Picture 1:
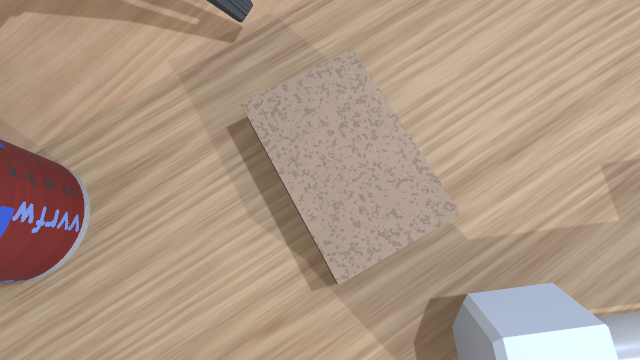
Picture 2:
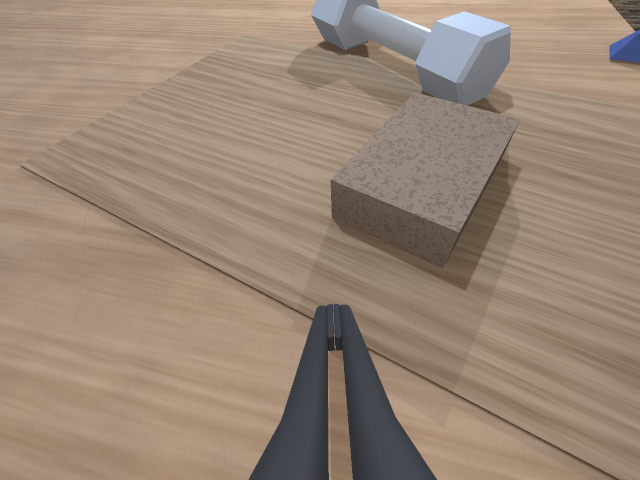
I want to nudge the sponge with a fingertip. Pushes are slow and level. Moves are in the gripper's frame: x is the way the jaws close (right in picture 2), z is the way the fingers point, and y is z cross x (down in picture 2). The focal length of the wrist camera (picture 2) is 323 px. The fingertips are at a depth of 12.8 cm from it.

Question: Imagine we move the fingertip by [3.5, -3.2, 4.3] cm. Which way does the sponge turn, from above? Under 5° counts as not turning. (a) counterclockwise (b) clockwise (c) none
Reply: c

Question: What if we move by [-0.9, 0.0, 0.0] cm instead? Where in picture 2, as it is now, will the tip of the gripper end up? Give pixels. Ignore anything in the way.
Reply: [309, 311]

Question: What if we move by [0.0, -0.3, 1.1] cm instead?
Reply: [332, 290]
